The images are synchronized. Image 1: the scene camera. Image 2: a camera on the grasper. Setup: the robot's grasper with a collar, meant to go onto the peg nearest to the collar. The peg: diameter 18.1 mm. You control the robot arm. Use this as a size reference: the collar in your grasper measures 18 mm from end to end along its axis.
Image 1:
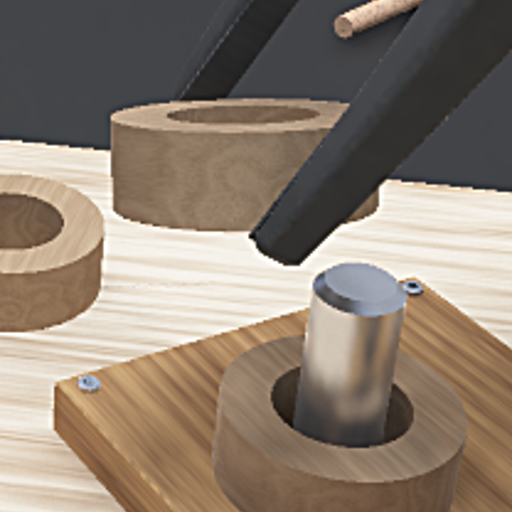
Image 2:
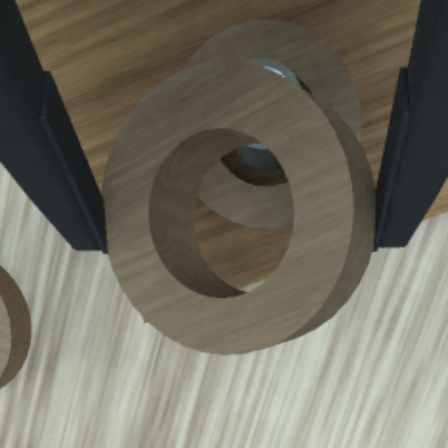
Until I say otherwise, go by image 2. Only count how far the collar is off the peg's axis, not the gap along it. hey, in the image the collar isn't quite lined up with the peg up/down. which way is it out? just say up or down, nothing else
down
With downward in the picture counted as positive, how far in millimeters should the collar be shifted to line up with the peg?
-25.1 mm
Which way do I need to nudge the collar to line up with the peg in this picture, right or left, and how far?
Right, 0.7 mm
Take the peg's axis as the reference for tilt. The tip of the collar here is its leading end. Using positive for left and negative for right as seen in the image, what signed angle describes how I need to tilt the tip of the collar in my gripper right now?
21°
